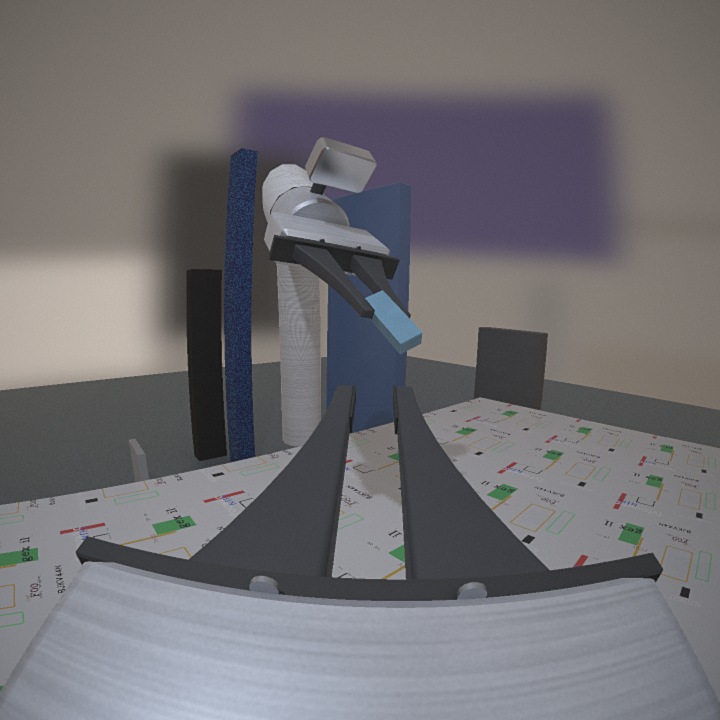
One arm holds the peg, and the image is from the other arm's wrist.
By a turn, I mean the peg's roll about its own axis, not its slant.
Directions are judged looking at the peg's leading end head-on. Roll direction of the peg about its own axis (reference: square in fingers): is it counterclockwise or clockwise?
Counterclockwise
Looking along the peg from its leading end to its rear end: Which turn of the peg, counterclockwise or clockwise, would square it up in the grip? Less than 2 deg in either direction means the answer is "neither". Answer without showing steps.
Clockwise
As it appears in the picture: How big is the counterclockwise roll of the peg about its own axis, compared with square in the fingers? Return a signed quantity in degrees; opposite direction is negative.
28
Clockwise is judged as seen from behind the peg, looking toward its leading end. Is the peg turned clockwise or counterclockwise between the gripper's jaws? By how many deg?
Clockwise, 28 deg
